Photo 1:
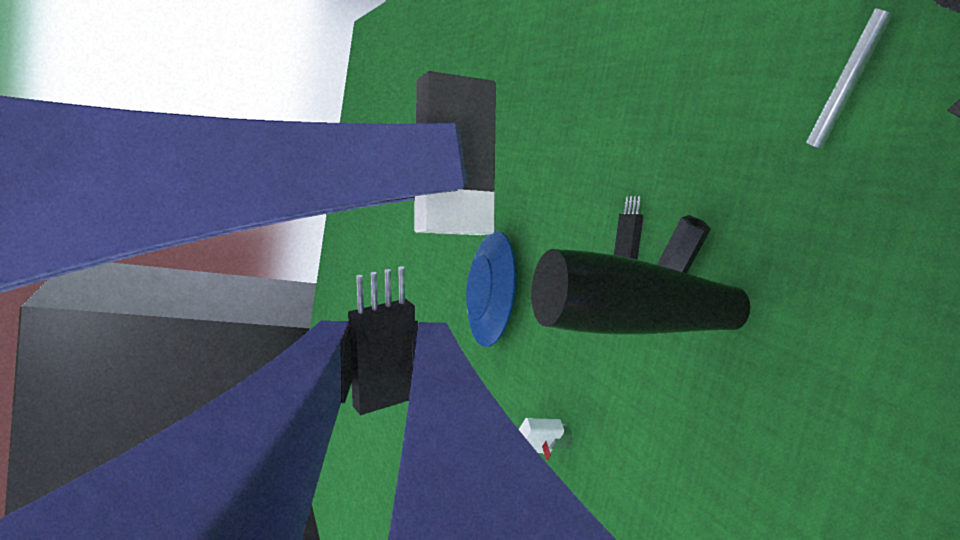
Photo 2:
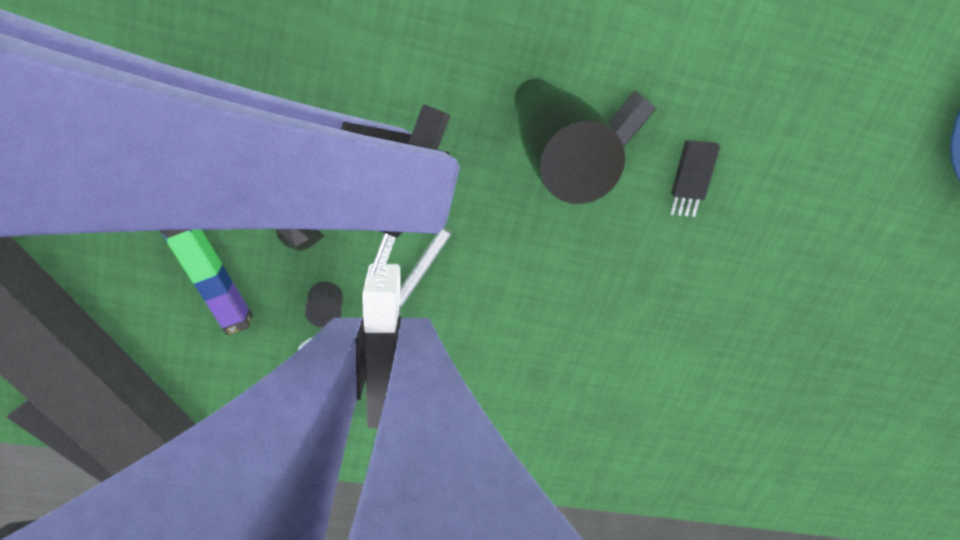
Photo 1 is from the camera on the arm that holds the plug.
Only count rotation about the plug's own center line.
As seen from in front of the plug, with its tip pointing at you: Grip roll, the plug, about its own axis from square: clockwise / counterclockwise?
Counterclockwise
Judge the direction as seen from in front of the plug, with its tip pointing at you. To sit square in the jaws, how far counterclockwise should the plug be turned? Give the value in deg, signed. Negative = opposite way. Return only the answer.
-30
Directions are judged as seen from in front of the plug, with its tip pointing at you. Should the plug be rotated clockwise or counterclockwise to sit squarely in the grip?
Clockwise
